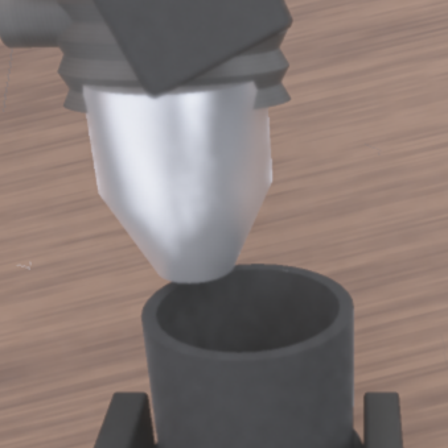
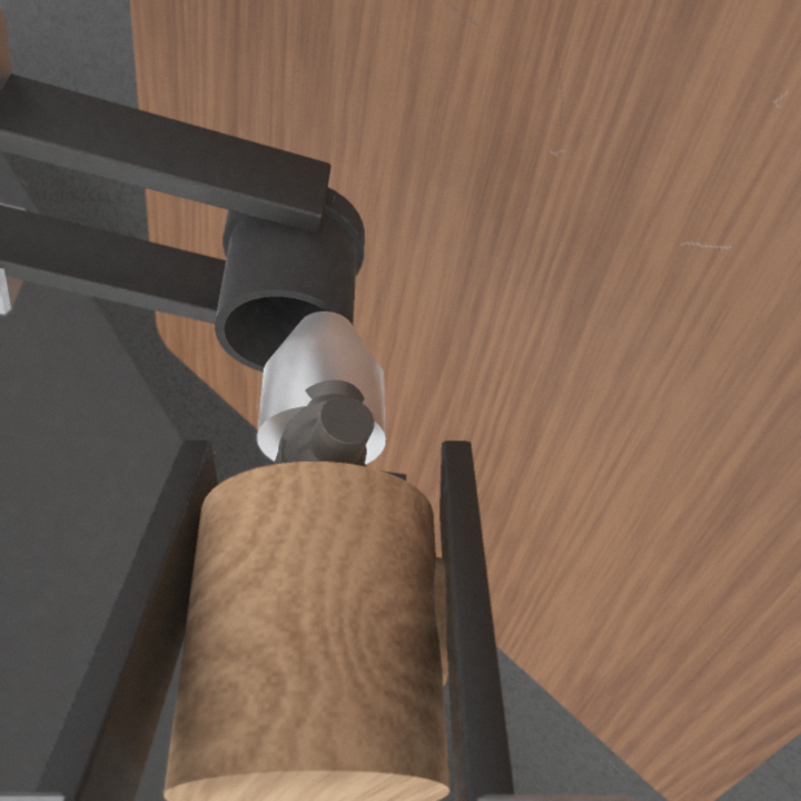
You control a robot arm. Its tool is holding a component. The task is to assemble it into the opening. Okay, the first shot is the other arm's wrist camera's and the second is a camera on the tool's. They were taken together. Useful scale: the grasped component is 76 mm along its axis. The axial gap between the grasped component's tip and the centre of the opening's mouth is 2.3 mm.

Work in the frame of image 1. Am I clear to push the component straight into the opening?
Not yet. Move the component 6.1 mm right and 7.5 mm toward the camera. Then push it straight in.
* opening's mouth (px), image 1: (248, 307)
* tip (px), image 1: (195, 267)
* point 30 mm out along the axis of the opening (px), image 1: (232, 52)
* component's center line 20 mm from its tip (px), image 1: (178, 107)
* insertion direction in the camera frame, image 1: [0.00, 0.86, 0.51]
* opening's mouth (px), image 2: (284, 336)
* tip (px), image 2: (325, 329)
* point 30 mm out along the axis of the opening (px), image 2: (268, 477)
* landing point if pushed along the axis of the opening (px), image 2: (326, 319)
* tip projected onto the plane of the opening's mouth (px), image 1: (197, 284)
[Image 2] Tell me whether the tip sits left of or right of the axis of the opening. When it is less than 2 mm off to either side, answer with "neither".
right
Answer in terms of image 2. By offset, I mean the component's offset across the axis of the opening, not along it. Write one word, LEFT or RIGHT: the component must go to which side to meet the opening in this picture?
LEFT
